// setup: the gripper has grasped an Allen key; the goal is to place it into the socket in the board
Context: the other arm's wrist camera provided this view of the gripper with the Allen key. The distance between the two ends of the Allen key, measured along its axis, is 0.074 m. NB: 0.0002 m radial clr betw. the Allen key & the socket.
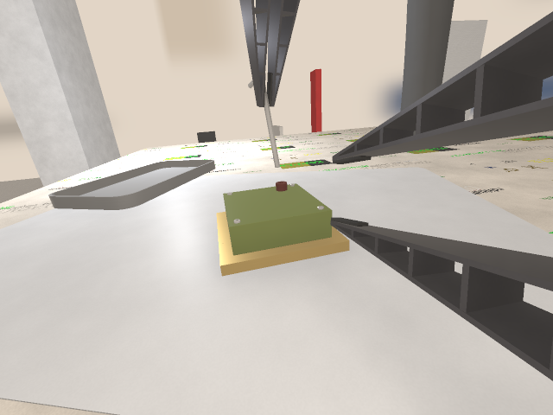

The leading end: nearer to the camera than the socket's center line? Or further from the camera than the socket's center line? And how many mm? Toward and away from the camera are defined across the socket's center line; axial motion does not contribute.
Can't tell exactly from this view: somewhere between 7.0 mm nearer and 7.0 mm further. A closer look or another angle would help.

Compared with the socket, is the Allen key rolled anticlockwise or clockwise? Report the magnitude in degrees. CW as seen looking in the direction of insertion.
Can't tell exactly from this view: probably between 19.0 degrees clockwise and 69.0 degrees anticlockwise. I'd look again from closer, or from another side.

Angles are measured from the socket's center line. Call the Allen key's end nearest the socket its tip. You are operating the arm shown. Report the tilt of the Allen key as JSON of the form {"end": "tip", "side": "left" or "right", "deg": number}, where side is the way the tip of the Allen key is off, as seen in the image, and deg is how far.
{"end": "tip", "side": "right", "deg": 6.5}

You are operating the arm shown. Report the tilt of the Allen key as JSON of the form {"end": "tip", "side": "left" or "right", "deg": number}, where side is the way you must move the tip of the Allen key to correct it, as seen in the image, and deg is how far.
{"end": "tip", "side": "left", "deg": 6.5}

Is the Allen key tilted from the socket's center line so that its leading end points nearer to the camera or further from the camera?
Nearer

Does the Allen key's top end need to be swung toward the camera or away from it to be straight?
The top end needs to be swung toward the camera.

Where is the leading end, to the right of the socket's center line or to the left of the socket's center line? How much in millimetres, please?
Left, 2.2 mm

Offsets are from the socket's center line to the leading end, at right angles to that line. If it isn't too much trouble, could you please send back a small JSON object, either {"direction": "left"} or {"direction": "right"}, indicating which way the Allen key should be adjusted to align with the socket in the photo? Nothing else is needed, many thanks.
{"direction": "right"}

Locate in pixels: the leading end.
[277, 167]

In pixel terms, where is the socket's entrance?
[281, 182]

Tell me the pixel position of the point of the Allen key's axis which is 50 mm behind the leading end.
[266, 104]

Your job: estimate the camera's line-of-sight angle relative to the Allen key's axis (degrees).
87.0 degrees

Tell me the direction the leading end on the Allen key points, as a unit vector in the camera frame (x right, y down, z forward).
[0.18, 0.96, 0.21]

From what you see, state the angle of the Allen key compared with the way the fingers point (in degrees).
25.1 degrees

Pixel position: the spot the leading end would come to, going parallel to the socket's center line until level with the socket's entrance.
[278, 182]
